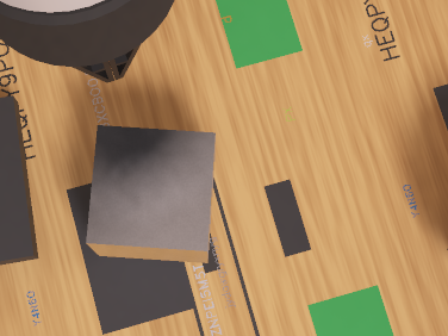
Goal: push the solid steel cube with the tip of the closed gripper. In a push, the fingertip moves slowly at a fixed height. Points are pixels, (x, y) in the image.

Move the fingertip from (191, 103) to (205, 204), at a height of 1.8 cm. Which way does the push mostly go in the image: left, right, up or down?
down

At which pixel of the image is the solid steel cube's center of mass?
(154, 196)

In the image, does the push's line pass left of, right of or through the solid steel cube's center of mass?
Right of it

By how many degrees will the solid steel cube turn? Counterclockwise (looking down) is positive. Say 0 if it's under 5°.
-40
